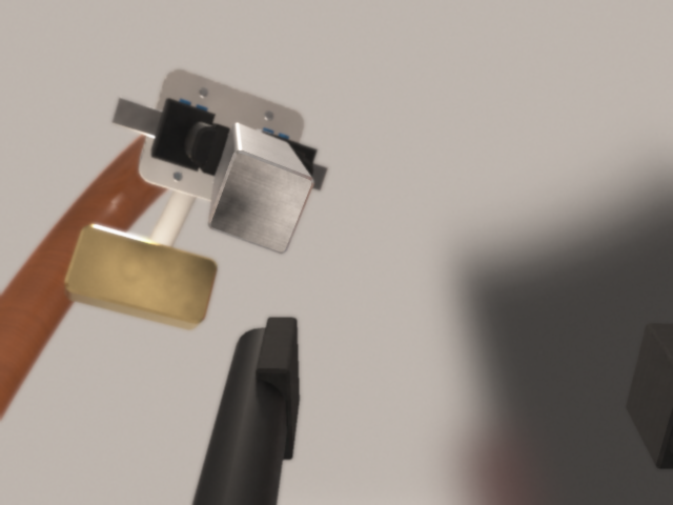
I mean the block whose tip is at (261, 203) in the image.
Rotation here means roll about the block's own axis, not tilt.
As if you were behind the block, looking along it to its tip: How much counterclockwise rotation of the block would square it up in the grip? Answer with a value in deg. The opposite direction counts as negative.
-2
